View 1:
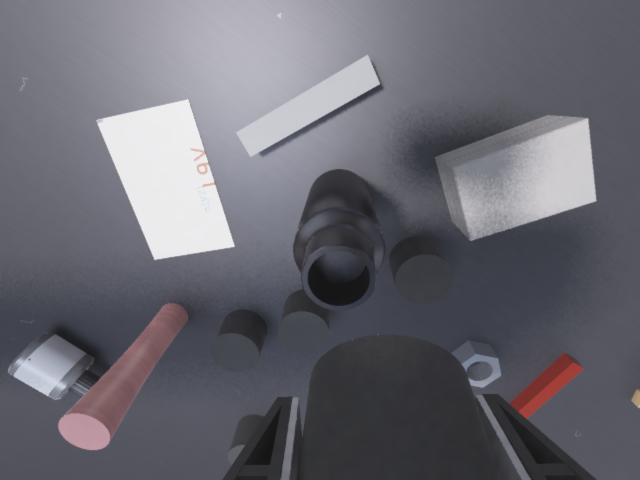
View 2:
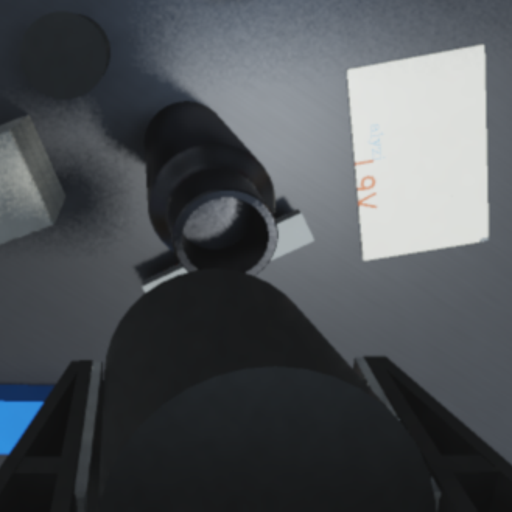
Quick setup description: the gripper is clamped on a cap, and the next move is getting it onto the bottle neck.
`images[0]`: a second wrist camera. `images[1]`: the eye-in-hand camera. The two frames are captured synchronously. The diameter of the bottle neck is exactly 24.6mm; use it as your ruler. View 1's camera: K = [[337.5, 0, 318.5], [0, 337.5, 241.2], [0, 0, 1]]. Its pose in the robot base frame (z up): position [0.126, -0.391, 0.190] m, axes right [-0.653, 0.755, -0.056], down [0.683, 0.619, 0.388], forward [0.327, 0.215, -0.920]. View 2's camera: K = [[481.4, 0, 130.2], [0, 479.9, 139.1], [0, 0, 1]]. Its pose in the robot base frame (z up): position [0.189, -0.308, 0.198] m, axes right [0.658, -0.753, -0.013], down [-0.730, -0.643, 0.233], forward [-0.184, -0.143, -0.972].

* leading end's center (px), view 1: (386, 387)
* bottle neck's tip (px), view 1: (338, 279)
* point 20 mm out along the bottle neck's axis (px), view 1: (338, 316)
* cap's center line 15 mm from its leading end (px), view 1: (393, 470)
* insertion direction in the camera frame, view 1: [0.06, -0.39, 0.92]
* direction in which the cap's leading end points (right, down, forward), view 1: [0.10, -0.53, 0.84]
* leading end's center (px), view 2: (212, 373)
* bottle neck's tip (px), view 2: (225, 238)
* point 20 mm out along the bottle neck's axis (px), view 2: (244, 283)
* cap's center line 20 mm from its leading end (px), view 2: (251, 482)
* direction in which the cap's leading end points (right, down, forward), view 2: [-0.03, -0.07, 1.00]
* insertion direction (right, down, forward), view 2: [0.01, -0.23, 0.97]
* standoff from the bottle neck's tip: 44 mm
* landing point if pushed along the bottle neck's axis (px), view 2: (183, 239)
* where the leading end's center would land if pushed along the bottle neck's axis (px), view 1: (369, 279)
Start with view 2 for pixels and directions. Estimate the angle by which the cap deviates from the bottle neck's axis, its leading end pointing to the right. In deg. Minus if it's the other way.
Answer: -5
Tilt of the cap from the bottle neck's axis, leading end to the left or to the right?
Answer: left
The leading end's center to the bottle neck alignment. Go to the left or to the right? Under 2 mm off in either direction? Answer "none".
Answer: right
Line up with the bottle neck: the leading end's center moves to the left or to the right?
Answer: right
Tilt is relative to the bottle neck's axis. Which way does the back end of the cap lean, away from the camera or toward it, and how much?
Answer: Toward the camera, 8 degrees.
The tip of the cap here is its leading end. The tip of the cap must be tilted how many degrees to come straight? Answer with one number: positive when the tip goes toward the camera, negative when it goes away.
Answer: +8°
